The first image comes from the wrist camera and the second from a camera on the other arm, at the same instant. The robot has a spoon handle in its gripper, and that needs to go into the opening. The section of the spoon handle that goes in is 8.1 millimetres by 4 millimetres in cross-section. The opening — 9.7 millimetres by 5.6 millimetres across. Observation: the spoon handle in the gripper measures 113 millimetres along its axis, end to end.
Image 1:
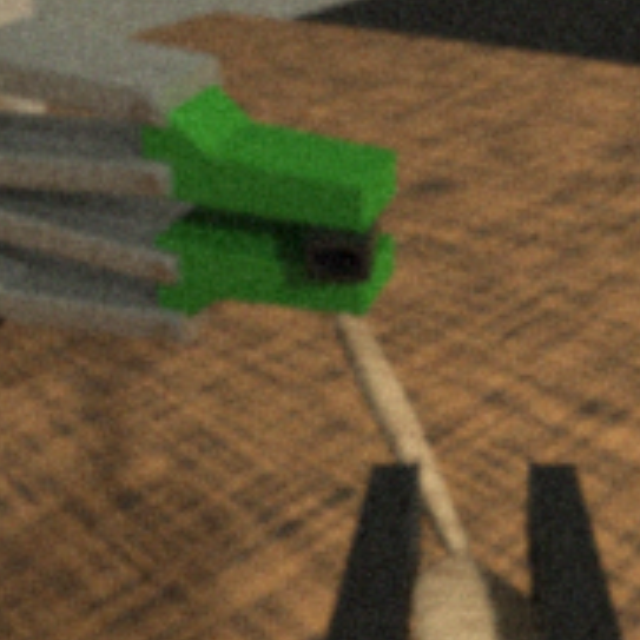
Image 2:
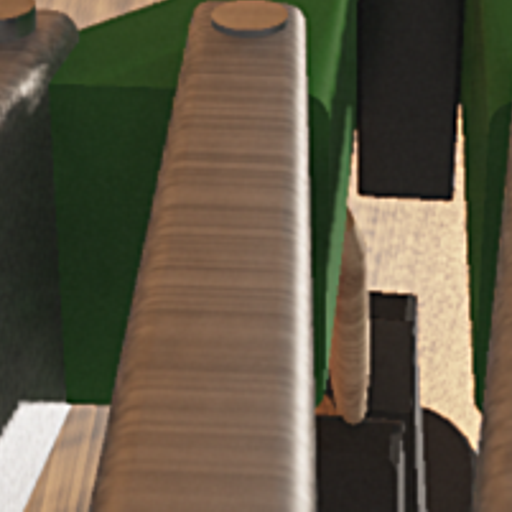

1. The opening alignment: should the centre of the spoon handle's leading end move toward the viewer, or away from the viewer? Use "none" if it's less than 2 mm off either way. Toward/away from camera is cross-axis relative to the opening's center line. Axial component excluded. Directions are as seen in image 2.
toward
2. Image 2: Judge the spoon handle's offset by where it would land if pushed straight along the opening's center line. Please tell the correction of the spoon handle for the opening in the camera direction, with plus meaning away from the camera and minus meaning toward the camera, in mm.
-3.3 mm
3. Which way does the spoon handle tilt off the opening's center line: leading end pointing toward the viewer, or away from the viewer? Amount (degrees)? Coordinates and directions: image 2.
toward, 19°
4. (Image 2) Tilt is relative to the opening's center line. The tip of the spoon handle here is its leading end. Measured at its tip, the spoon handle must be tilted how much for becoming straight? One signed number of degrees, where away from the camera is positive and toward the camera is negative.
+19°
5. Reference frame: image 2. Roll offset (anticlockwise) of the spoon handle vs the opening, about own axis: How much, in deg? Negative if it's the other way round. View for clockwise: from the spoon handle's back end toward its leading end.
-30
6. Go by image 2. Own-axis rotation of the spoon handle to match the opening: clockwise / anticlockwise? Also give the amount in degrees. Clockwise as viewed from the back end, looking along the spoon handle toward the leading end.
anticlockwise, 30°
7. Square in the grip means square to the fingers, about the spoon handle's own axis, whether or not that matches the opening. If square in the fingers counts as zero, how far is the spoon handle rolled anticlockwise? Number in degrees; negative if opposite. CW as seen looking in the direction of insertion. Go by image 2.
-32
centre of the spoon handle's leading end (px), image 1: (347, 321)
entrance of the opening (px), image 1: (338, 262)
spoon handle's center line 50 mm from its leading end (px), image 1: (419, 471)
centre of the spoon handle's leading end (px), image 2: (337, 211)
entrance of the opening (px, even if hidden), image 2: (409, 153)
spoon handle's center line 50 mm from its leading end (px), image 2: (348, 387)
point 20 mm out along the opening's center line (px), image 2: (405, 299)
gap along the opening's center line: 10.9 mm
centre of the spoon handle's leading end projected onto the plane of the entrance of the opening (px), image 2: (336, 129)
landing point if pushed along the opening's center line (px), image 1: (352, 295)
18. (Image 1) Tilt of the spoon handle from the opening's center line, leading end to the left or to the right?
left
